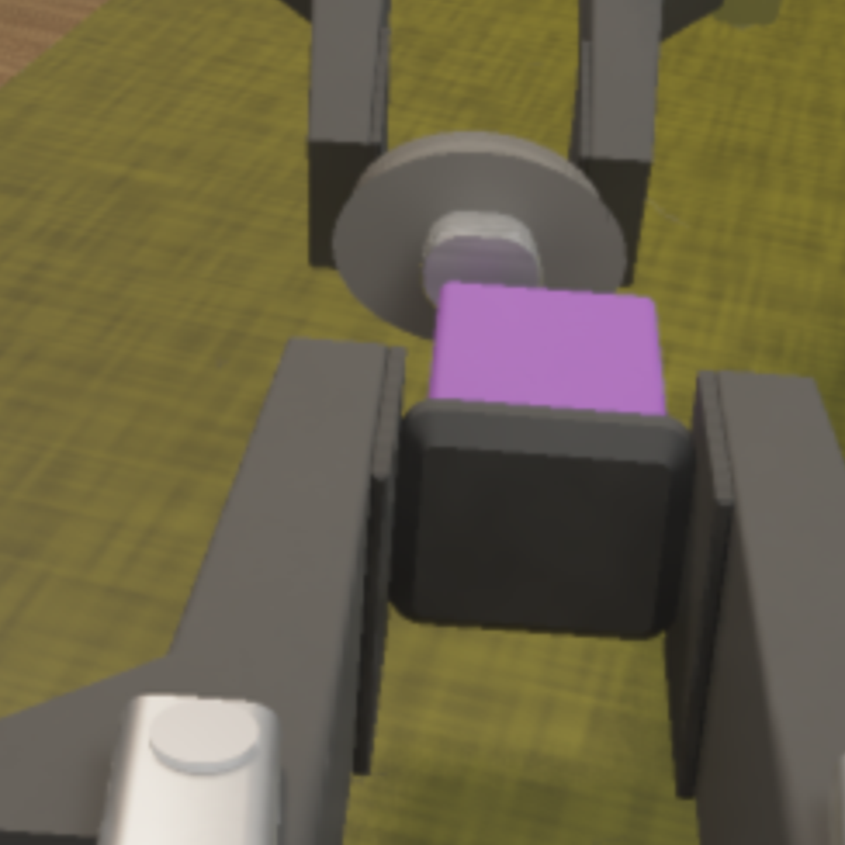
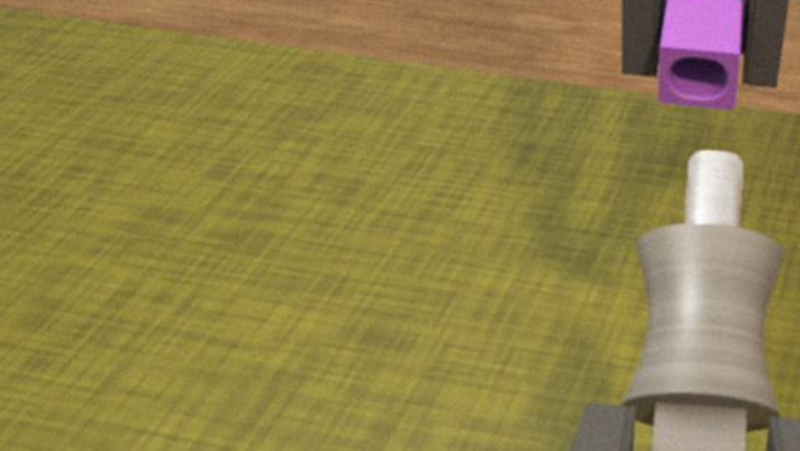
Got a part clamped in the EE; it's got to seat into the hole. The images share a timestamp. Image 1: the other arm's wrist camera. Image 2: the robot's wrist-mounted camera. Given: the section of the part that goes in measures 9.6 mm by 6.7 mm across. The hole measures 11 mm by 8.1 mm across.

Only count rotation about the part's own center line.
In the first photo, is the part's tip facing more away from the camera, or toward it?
Toward
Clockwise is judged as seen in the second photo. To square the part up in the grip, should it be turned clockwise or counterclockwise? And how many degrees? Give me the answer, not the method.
1° clockwise
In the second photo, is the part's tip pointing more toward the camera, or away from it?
Away
